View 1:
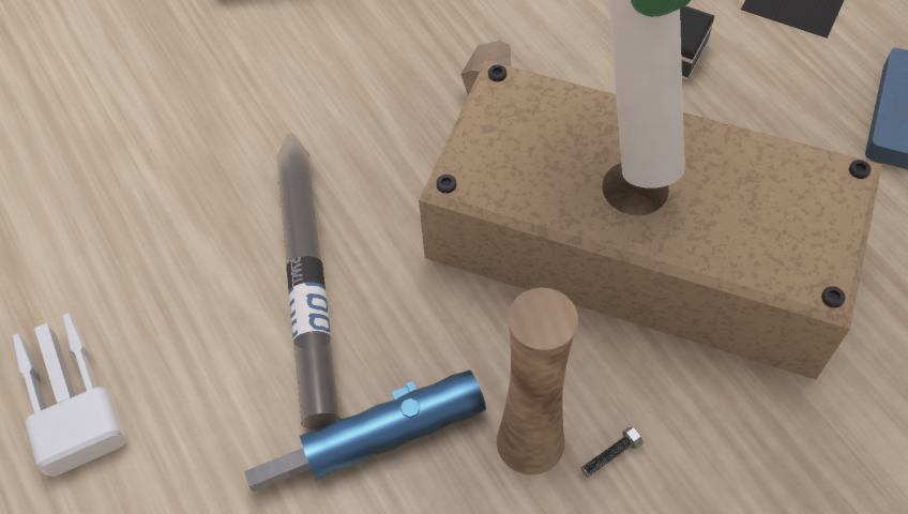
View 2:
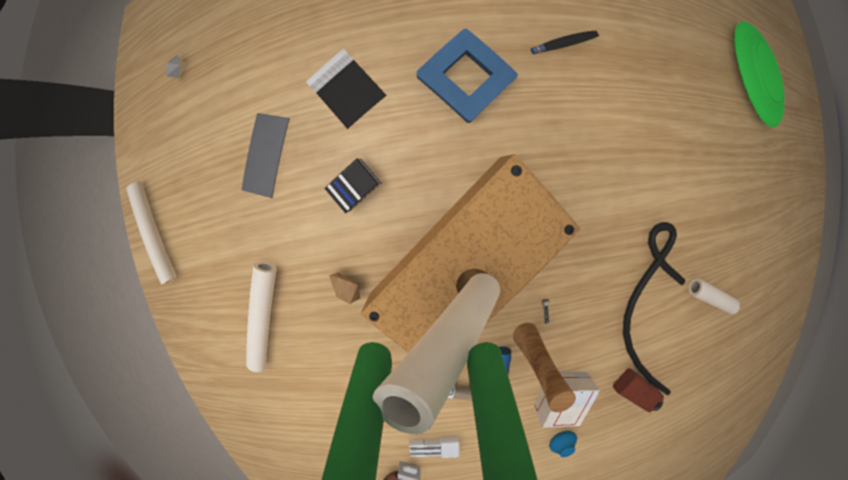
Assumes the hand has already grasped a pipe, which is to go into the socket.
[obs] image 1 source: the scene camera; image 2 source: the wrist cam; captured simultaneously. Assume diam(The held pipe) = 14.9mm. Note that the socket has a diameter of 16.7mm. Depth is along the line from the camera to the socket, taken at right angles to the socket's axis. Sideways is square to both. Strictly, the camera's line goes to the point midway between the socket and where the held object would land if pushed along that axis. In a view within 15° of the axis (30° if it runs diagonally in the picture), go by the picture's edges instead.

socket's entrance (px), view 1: [635, 187]
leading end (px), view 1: [653, 170]
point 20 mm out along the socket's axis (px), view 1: [646, 138]
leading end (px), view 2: [483, 289]
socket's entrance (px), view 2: [473, 285]
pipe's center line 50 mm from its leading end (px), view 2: [446, 346]
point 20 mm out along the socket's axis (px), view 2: [480, 302]
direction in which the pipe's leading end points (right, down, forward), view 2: [0.38, -0.20, 0.90]
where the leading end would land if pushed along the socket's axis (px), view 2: [479, 281]
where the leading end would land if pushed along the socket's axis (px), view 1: [647, 194]
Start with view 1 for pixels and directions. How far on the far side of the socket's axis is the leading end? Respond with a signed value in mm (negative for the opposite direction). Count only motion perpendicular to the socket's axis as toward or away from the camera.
-1.1
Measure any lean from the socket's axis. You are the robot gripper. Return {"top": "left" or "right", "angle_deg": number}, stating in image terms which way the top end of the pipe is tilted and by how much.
{"top": "left", "angle_deg": 13}
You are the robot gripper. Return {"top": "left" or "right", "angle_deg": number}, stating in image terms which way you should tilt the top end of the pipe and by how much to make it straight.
{"top": "right", "angle_deg": 13}
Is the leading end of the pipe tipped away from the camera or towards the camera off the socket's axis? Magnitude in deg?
towards, 18°
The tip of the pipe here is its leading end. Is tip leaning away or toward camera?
toward
